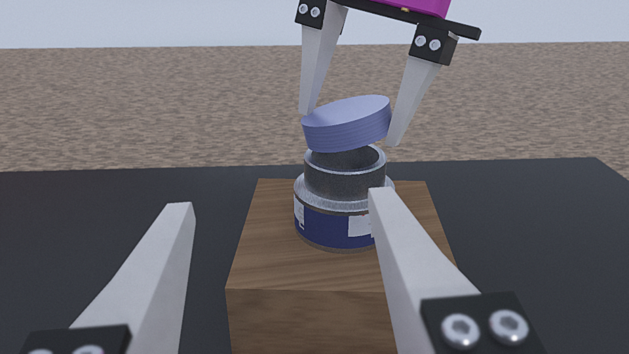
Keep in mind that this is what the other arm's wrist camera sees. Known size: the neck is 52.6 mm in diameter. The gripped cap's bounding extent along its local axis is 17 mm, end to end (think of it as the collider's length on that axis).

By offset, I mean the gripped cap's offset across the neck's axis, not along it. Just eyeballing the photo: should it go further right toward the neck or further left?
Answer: It should go further left.
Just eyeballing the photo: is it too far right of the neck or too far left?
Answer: It's too far right.
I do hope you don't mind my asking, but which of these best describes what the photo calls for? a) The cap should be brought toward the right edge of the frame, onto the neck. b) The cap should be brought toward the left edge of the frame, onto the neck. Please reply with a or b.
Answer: b
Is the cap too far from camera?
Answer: Yes
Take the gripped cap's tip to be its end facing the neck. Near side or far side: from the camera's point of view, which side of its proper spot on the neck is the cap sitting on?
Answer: Far side
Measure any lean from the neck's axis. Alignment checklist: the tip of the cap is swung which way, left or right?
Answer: right
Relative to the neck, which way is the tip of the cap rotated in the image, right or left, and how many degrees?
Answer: Right, 15 degrees
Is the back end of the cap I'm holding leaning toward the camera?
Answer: No.
